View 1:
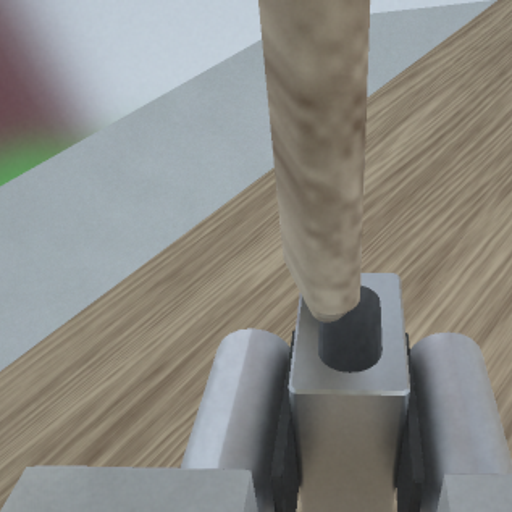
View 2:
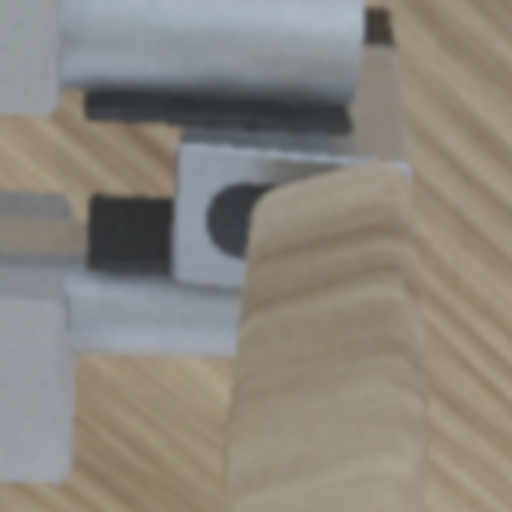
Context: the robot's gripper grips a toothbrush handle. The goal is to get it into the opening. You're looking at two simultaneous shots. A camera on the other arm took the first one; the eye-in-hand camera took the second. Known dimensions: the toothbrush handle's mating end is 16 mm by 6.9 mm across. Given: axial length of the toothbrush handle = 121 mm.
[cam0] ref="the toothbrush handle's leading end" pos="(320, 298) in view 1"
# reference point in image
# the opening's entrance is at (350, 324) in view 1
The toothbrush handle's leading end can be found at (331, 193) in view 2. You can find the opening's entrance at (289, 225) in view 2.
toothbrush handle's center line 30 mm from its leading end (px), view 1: (311, 48)
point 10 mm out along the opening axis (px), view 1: (351, 260)
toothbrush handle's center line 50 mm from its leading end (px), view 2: (325, 461)
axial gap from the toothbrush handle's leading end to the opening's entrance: 1.0 mm
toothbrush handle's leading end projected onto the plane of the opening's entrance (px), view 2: (331, 189)
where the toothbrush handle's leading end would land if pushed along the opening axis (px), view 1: (321, 304)
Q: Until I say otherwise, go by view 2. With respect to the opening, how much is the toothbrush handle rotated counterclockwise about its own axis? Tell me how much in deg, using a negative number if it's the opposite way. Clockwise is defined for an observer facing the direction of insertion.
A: 22
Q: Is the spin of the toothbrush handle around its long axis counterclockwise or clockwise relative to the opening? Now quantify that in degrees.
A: counterclockwise, 22°
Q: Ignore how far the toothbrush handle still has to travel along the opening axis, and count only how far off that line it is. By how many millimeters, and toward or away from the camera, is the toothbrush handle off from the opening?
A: 3.7 mm toward the camera.
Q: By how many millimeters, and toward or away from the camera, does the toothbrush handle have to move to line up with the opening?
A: 3.7 mm away from the camera.
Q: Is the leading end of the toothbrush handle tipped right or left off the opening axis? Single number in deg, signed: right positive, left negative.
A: 1
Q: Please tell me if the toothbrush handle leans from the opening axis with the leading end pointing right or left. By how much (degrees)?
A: right, 1°
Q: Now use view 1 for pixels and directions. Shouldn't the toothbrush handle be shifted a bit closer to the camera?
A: Yes
